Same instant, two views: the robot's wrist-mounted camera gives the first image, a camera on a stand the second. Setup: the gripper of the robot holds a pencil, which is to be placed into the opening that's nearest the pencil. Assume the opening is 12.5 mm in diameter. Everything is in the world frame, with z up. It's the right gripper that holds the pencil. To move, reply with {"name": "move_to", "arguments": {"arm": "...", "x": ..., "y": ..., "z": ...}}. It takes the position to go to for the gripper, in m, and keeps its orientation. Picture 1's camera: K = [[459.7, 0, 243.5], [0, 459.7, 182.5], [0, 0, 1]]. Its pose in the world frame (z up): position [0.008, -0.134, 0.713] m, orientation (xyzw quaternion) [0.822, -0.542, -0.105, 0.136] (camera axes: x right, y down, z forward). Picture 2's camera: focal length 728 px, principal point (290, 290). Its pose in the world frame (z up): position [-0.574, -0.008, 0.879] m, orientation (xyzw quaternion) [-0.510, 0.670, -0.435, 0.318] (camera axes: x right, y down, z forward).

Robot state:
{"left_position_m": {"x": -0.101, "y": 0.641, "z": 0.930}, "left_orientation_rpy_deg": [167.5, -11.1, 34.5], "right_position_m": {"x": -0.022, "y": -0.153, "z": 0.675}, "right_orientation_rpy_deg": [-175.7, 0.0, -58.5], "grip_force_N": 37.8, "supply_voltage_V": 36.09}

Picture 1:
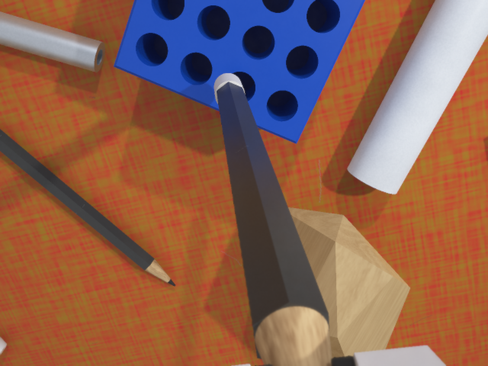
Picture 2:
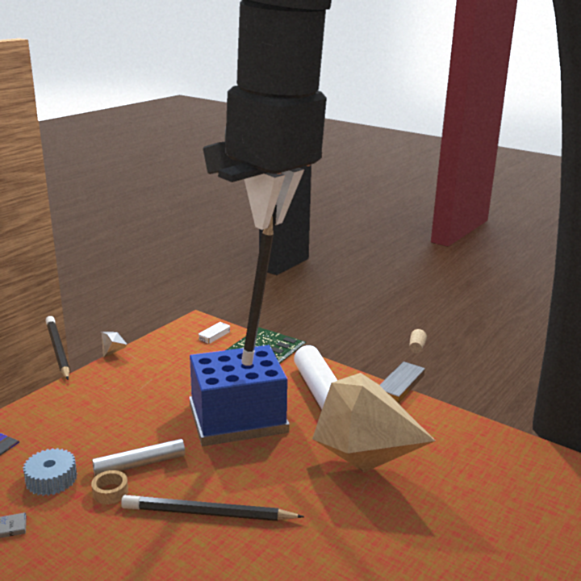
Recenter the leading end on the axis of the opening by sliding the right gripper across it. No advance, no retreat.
{"name": "move_to", "arguments": {"arm": "right", "x": -0.023, "y": -0.158, "z": 0.675}}
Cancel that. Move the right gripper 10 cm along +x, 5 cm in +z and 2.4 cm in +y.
{"name": "move_to", "arguments": {"arm": "right", "x": 0.078, "y": -0.129, "z": 0.725}}
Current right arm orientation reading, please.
[-175.7, 0.0, -58.5]
